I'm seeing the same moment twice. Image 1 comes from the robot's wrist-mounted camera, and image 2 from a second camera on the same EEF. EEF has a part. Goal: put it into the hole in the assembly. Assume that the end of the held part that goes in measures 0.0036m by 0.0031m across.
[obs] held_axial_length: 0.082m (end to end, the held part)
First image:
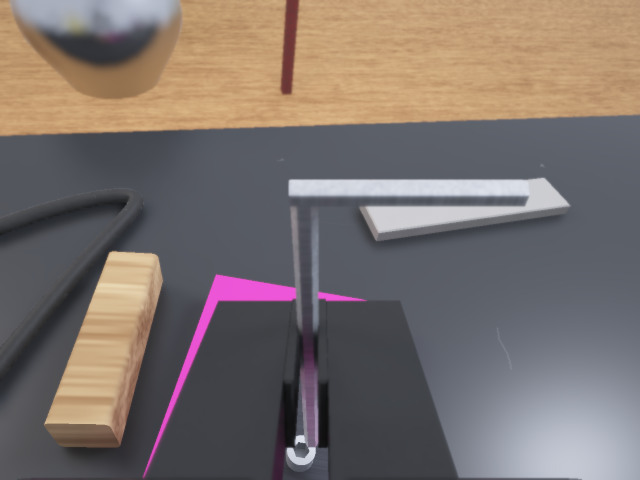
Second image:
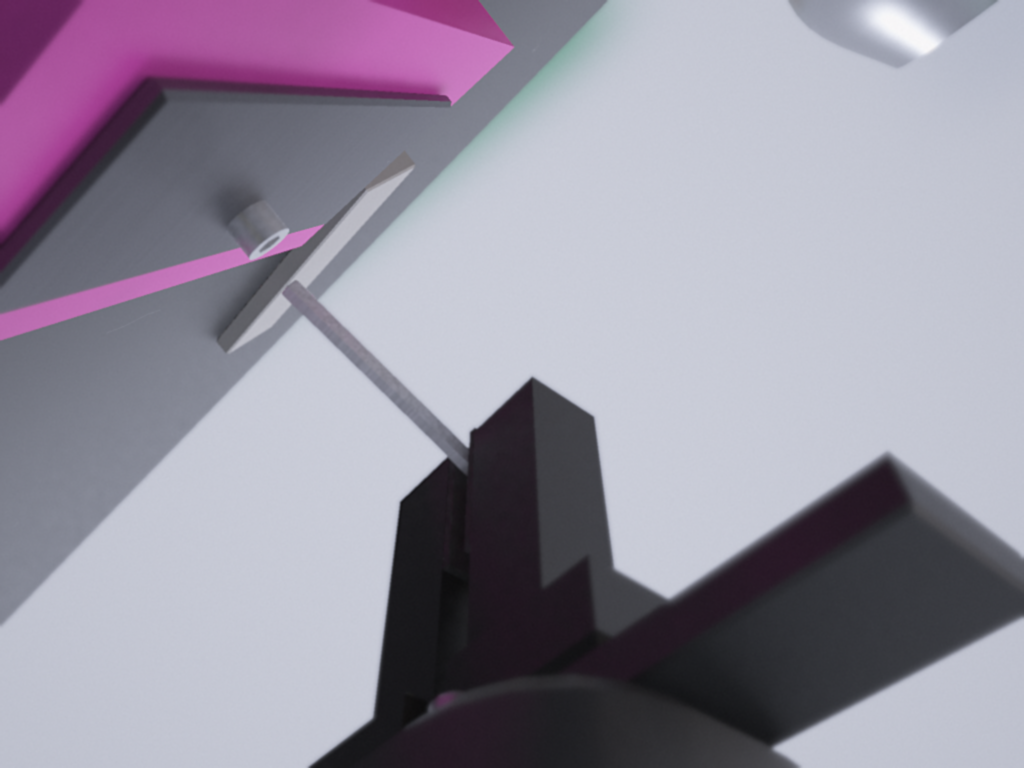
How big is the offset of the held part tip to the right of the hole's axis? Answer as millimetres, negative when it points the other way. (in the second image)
-2

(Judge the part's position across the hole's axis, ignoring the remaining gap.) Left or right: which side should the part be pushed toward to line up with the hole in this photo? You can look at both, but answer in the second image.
right

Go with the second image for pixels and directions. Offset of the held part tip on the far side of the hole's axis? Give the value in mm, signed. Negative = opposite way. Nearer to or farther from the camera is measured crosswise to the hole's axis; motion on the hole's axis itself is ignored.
1

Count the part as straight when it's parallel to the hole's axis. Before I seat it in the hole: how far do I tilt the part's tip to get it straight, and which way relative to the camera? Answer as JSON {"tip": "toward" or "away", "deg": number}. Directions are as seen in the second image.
{"tip": "toward", "deg": 3}

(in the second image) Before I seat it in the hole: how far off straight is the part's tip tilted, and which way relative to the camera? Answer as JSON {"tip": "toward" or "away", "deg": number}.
{"tip": "away", "deg": 3}

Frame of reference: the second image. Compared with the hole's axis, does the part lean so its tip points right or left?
left

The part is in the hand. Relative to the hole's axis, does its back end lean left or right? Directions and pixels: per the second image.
right

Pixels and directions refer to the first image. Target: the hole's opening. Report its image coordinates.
(301, 450)

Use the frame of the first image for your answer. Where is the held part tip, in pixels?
(311, 441)

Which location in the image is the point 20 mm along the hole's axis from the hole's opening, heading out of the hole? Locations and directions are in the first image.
(309, 418)

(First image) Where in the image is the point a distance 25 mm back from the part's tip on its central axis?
(310, 394)

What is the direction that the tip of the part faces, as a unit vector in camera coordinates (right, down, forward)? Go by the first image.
[0.00, 0.70, 0.71]

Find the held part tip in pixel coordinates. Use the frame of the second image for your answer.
(289, 286)

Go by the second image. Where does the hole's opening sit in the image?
(269, 244)

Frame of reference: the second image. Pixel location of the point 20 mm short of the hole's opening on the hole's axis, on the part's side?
(354, 347)

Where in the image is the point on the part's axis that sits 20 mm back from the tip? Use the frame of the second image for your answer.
(383, 378)

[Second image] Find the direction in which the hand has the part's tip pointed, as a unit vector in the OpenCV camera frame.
[-0.71, -0.70, -0.05]

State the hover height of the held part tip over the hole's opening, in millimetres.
7

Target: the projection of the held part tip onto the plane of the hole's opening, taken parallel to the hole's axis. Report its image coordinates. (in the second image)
(261, 252)

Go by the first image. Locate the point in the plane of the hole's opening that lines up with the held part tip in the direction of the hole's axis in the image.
(309, 451)
